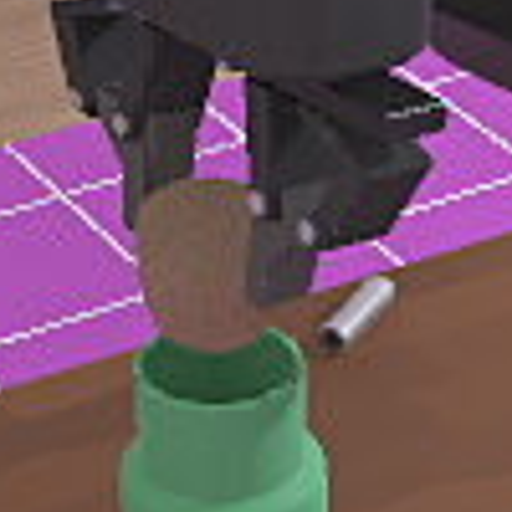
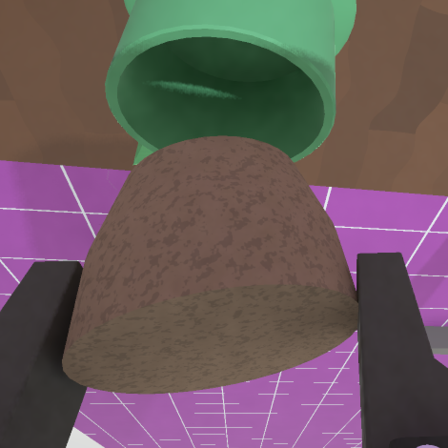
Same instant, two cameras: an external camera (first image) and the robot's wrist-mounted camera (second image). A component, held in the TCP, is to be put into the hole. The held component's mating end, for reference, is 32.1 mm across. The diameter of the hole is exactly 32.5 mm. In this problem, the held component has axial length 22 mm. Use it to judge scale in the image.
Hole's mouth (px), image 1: [218, 362]
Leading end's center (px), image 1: [208, 313]
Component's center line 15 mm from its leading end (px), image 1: [215, 257]
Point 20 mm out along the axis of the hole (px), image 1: [215, 280]
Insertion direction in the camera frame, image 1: [0.03, 0.79, 0.61]
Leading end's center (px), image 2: [215, 189]
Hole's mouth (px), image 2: [224, 113]
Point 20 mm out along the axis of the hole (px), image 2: [204, 226]
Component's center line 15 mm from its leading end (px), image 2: [221, 287]
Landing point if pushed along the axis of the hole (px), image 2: [226, 121]
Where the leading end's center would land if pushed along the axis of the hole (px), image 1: [211, 365]

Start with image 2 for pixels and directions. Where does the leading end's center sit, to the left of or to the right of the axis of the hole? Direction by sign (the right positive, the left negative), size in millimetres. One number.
1

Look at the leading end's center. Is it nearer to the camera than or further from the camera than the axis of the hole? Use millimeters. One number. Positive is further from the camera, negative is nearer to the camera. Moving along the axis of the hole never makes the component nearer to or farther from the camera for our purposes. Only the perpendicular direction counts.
2

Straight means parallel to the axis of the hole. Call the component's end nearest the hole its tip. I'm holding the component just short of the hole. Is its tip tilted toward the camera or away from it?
Away from the camera.

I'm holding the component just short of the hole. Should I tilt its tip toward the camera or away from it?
Toward the camera.

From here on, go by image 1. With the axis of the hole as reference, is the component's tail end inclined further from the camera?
No

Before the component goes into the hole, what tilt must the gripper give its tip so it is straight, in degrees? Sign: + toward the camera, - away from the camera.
+9°
